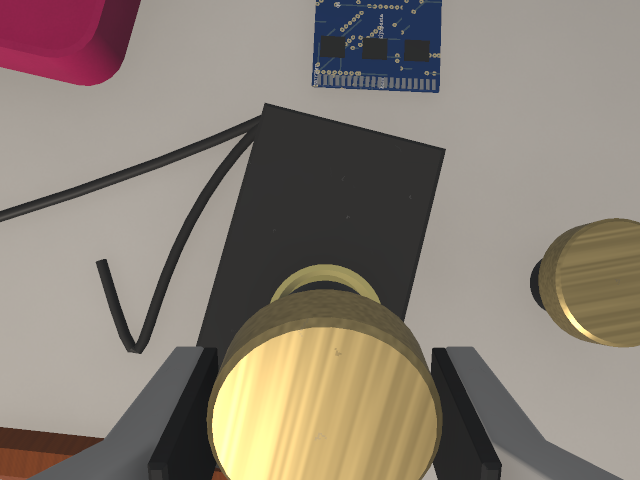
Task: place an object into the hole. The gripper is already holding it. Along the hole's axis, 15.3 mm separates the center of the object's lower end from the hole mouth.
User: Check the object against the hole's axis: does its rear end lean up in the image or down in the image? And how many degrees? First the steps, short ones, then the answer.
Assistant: Leading end at (324, 327)
30 mm back along its center line: (324, 411)
If it were straight, that would be at (325, 341)
The difference has a component of 72.3 px down in the image
At about 6.87 px/mm, that's 72.3 / 6.87 = 10.5 mm
Its rear end leans asin(10.5 / 30) = 20° that way, so its leading end points up in the image
Final answer: 20 deg down
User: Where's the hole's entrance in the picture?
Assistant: (325, 323)
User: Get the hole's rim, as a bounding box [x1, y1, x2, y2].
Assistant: [272, 270, 377, 376]
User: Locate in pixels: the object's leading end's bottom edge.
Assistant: (324, 372)
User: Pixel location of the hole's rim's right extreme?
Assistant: (378, 323)
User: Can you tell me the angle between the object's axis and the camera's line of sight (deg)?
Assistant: 24
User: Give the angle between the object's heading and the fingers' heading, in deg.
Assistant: 0
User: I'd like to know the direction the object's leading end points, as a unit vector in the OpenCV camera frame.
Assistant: [0.00, -0.25, 0.97]
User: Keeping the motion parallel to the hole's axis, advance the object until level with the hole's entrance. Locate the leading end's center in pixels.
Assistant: (324, 323)
